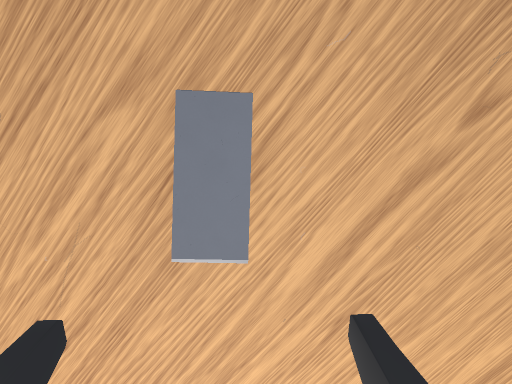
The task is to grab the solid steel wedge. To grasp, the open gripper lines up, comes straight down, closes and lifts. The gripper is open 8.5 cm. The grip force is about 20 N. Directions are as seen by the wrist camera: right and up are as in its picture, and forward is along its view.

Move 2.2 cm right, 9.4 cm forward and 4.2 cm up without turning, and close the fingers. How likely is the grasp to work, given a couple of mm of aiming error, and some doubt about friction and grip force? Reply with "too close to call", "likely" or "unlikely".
unlikely

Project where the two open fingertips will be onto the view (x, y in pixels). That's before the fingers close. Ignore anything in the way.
(193, 189) and (344, 189)

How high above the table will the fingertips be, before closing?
1.3 cm

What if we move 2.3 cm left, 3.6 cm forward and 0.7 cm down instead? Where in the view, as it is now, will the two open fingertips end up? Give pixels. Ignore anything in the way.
(53, 313) and (268, 309)

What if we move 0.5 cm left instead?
(47, 331) and (332, 325)
